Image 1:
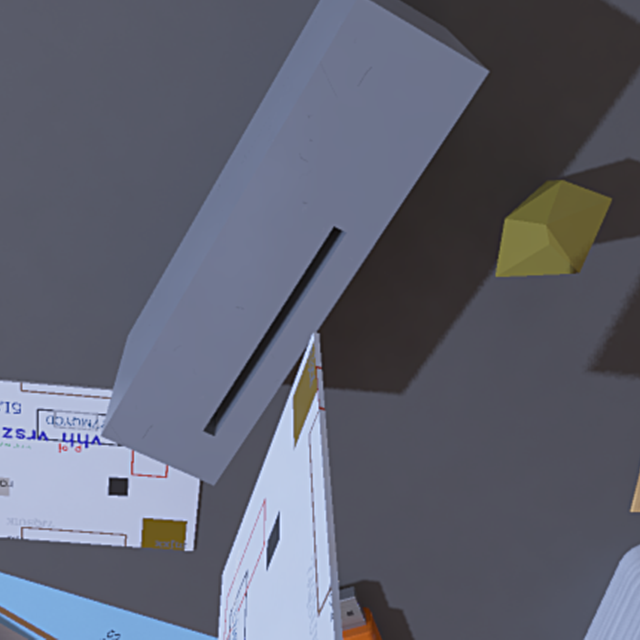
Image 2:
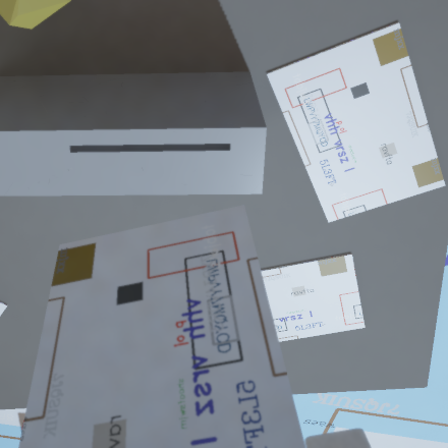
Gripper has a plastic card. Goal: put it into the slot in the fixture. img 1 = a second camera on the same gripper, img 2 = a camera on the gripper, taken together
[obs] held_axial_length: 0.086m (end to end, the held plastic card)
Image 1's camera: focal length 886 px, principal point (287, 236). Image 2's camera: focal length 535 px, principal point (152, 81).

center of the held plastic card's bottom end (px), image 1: (267, 461)
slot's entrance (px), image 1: (271, 336)
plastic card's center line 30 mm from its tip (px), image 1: (265, 606)
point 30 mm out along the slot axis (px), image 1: (272, 421)
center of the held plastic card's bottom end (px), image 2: (150, 225)
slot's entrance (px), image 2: (149, 148)
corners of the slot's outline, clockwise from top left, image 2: (69, 145), (230, 143), (230, 150), (70, 152)
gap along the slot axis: 39.1 mm
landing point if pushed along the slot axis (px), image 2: (154, 148)
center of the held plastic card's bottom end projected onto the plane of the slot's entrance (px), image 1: (266, 343)
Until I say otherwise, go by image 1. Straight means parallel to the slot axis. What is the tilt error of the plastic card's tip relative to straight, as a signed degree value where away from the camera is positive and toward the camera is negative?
-3°
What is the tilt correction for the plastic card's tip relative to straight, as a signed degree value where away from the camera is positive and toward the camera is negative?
+3°
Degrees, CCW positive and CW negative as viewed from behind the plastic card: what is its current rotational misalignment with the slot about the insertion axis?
13°
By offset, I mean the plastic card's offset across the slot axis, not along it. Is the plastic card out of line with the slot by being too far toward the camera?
No
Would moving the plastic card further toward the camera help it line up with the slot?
Yes
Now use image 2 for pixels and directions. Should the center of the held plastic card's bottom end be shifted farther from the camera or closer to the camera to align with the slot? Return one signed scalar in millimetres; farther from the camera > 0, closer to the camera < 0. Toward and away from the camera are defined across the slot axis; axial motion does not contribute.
+0.1
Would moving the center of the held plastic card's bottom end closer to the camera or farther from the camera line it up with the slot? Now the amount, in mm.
farther, 0.1 mm
